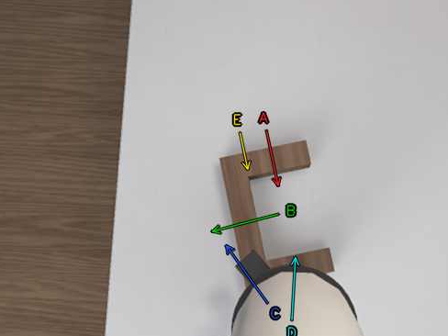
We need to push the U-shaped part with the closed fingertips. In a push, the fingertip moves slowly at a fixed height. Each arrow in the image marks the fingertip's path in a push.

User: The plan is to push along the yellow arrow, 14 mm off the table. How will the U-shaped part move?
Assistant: It slides along with almost no turn.
